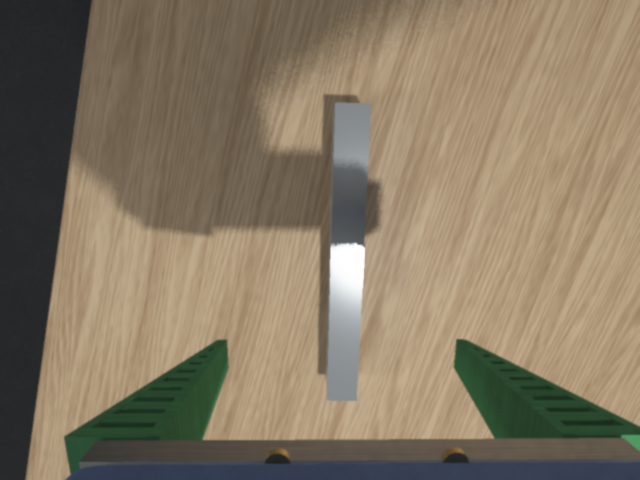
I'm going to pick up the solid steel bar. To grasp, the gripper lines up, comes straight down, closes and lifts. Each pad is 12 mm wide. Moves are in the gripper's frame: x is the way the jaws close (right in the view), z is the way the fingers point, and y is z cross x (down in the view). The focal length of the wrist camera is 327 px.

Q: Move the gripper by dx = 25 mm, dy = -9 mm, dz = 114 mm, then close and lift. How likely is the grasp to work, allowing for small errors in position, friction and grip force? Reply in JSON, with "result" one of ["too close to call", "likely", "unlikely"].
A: {"result": "likely"}

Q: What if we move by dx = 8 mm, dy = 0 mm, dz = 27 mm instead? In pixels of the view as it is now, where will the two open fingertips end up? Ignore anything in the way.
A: (261, 321) and (447, 321)

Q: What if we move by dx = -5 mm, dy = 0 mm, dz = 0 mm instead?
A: (215, 353) and (442, 353)
